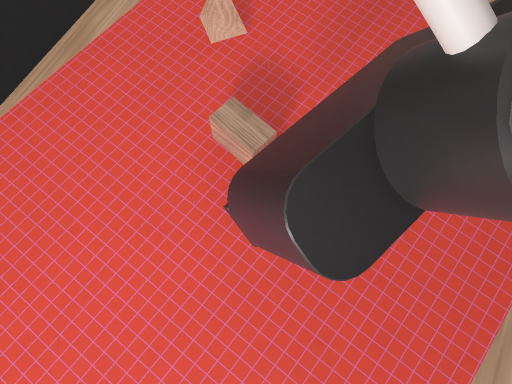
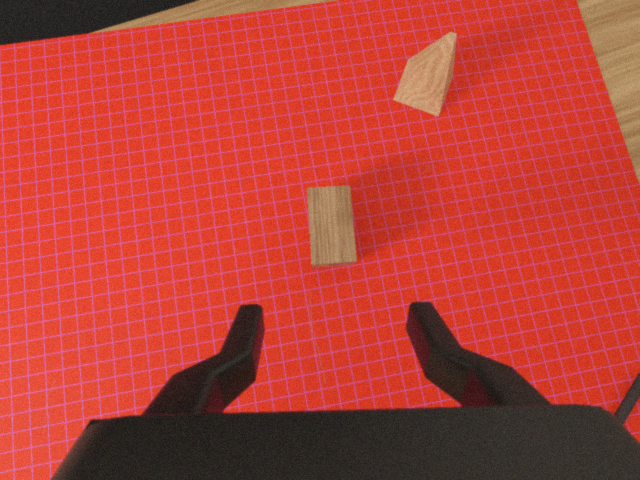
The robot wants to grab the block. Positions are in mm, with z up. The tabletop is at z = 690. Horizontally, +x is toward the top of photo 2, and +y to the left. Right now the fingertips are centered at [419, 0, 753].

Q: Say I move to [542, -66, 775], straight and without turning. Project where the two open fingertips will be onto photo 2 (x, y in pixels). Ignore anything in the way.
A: [427, 16] and [570, 18]

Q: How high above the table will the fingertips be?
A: 85 mm

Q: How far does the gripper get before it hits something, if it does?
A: All the way

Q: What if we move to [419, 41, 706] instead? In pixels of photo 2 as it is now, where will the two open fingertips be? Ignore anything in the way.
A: [204, 310] and [311, 309]

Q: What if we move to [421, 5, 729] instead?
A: [262, 311] and [383, 309]

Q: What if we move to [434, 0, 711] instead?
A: [276, 284] and [383, 282]
